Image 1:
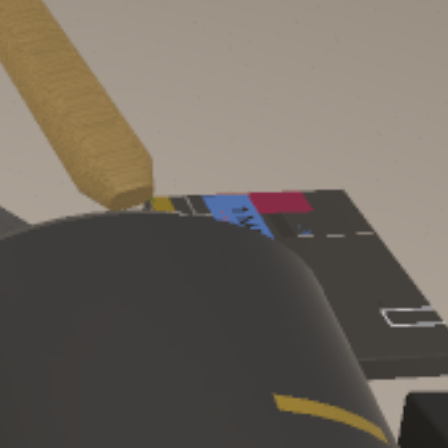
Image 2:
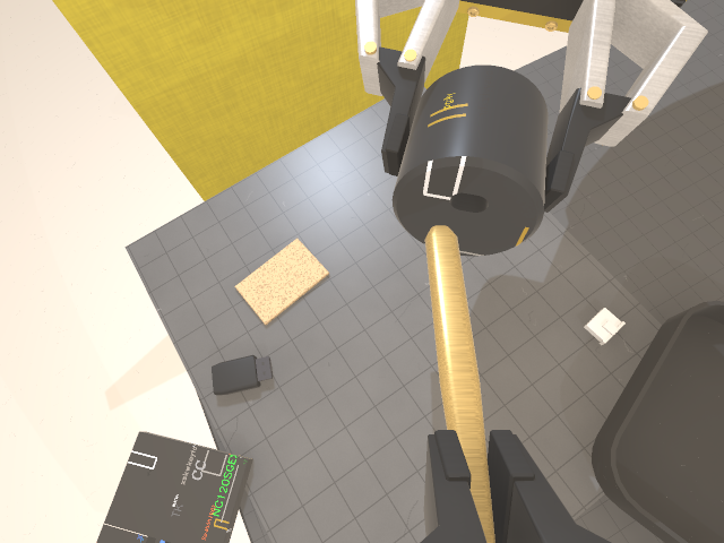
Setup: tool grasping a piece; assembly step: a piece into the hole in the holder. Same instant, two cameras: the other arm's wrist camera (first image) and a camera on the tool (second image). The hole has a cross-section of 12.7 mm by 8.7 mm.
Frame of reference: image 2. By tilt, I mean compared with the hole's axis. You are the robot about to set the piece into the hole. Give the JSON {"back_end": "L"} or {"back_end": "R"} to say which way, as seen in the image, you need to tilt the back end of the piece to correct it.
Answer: {"back_end": "L"}
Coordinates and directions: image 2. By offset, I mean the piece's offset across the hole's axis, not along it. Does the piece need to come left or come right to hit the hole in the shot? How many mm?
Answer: Right, 7.7 mm
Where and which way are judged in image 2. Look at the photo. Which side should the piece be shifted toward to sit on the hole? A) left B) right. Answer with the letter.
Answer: B
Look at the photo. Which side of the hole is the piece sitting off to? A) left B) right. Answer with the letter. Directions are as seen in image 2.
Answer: A
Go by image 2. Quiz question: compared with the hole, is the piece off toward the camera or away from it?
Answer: Toward it
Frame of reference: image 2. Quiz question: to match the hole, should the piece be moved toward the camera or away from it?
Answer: Away from it
